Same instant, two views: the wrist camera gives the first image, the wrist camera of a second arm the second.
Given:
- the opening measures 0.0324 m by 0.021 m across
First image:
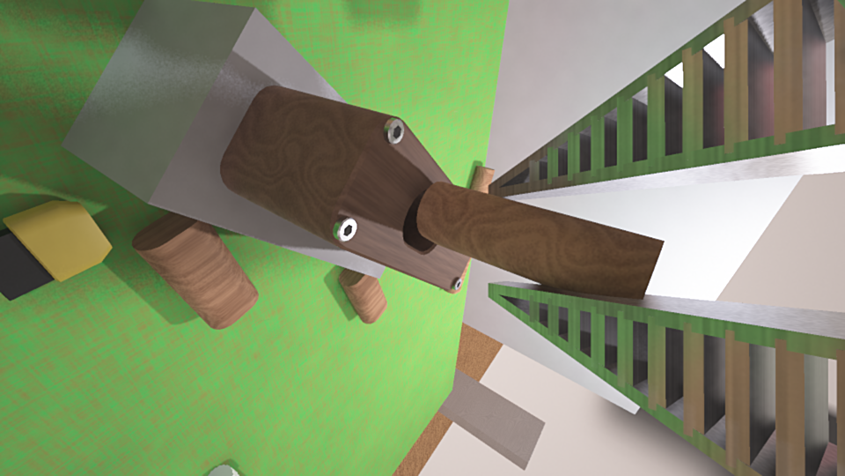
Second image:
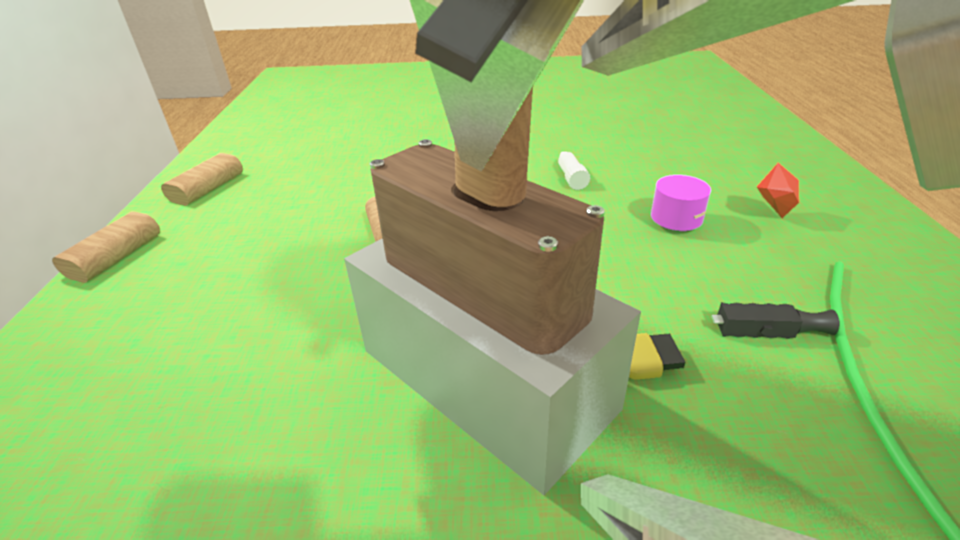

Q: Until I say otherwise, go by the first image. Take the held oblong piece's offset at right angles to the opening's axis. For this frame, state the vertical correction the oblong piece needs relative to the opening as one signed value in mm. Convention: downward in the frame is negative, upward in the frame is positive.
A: -5 mm

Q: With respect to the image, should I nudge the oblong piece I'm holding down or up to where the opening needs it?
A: down

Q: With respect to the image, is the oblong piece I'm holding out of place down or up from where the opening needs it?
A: up

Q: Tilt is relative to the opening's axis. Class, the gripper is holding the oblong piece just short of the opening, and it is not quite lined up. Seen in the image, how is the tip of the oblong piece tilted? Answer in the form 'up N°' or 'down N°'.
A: down 3°

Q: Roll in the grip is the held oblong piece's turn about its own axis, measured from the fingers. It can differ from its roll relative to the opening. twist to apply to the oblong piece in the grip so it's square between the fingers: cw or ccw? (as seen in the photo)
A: ccw

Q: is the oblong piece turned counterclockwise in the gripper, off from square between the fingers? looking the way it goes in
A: no

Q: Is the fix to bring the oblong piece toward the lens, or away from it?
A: Away from the lens, 5 mm.

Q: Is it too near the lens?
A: Yes

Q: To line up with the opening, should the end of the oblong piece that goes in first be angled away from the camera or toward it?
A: toward

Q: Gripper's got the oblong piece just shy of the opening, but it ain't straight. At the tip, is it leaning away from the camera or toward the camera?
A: Away
